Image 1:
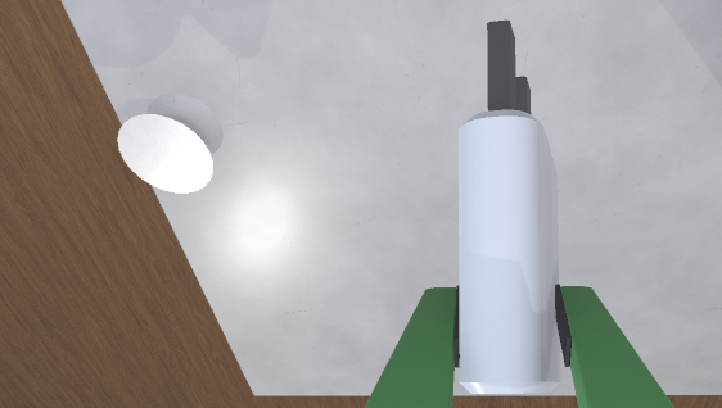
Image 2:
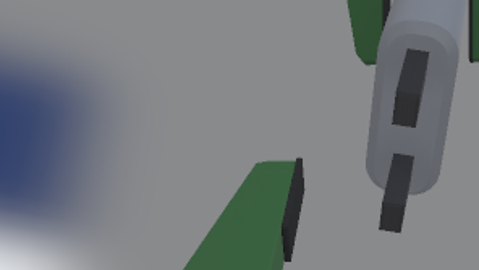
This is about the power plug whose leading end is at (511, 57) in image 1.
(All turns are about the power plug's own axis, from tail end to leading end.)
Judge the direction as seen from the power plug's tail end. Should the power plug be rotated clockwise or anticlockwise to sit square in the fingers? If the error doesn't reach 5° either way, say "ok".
Clockwise
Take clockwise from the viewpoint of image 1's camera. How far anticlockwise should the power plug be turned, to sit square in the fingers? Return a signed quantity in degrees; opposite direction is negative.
-11
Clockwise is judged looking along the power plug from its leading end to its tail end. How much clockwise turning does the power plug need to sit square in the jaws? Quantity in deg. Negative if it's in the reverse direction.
-11
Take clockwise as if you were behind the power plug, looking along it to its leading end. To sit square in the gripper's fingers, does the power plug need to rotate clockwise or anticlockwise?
Clockwise
